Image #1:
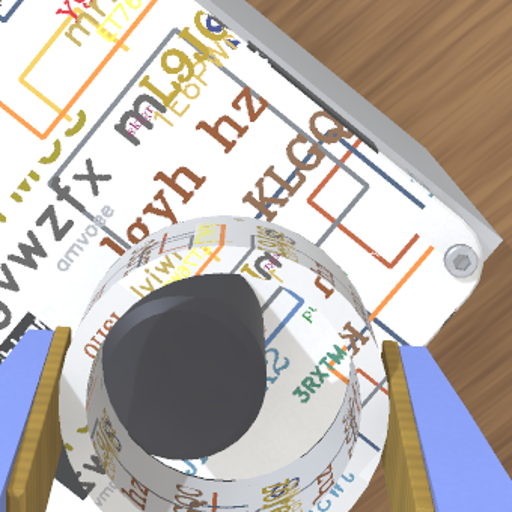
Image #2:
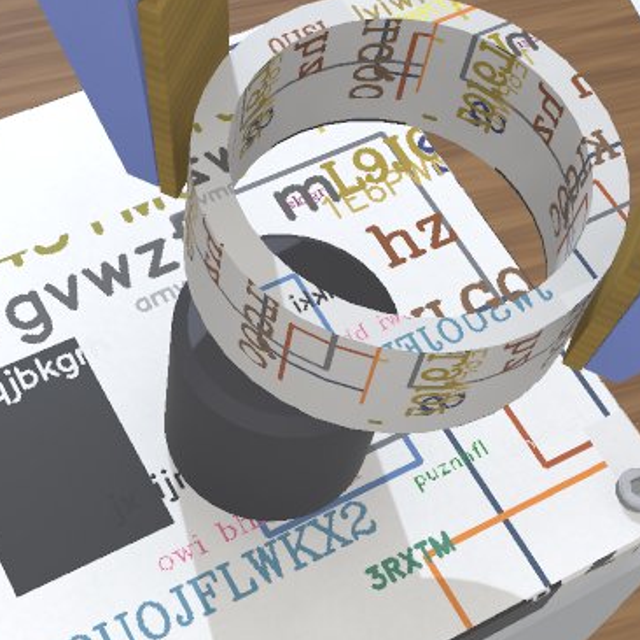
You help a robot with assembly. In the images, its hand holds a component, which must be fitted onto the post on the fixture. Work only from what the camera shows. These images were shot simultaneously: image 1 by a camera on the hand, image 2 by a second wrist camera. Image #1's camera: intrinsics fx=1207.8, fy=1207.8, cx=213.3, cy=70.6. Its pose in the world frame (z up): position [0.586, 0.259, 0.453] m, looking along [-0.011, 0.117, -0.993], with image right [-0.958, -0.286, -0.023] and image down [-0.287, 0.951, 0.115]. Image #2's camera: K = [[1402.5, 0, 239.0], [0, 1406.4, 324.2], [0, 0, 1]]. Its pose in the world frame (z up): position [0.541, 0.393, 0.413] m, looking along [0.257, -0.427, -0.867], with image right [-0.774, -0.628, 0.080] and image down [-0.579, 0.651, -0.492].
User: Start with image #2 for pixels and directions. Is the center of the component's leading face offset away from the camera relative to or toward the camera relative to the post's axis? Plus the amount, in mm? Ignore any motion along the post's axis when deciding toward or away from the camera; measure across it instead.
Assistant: Away, 5.8 mm
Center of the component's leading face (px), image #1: (225, 361)
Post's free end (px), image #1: (180, 383)
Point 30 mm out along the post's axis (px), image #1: (168, 473)
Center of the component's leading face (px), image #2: (382, 253)
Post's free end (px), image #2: (289, 324)
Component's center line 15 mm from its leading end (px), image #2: (408, 168)
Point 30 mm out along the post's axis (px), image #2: (326, 159)
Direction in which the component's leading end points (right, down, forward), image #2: [-0.07, 0.50, 0.86]
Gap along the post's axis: 9.1 mm
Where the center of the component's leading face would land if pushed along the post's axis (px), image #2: (368, 298)
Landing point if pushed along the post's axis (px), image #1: (226, 339)
